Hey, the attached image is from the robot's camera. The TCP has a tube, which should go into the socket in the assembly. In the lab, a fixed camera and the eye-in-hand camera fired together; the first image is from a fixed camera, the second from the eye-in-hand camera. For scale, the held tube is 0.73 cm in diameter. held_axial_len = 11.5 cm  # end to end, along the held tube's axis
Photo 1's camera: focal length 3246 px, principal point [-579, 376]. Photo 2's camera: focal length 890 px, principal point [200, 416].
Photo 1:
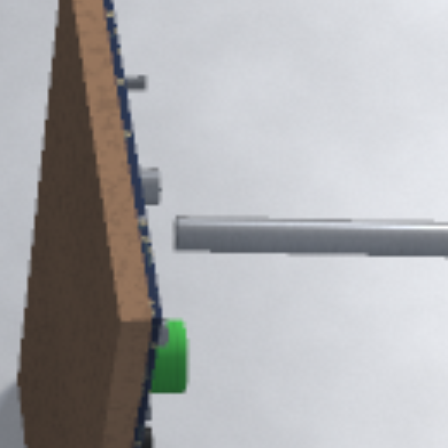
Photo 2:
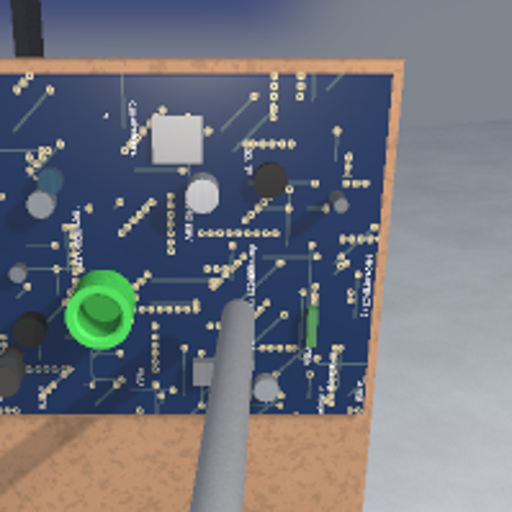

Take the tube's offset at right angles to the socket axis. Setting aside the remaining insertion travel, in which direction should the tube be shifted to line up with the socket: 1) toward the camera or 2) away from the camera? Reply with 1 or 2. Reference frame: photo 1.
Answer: 1
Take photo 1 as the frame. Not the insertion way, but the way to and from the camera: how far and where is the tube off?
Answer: 18.2 mm too far from the camera
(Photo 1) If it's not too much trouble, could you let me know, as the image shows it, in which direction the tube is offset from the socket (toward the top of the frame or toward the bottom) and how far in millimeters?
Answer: Toward the top of the frame, 24.8 mm
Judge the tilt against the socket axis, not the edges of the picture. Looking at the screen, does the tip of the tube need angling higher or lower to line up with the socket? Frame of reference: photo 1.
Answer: Lower
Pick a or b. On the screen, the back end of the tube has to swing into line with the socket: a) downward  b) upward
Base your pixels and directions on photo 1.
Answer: b
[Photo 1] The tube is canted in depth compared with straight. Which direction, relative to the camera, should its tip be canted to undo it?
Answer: Toward the camera
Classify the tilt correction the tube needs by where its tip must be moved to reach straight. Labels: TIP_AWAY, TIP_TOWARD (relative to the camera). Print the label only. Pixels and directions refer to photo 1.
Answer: TIP_TOWARD
